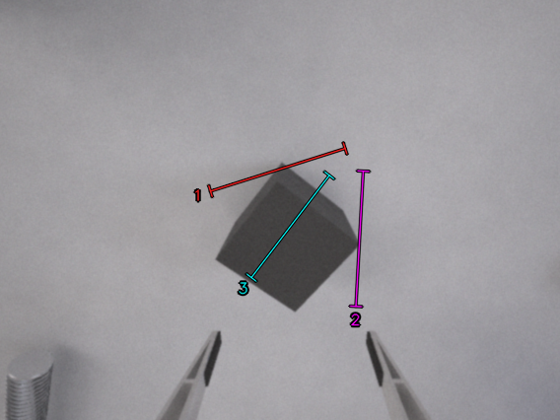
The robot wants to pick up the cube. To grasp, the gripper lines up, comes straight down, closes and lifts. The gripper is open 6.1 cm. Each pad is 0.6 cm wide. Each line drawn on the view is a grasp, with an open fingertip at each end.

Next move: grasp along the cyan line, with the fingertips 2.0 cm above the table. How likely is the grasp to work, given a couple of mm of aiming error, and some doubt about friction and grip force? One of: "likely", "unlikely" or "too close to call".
likely
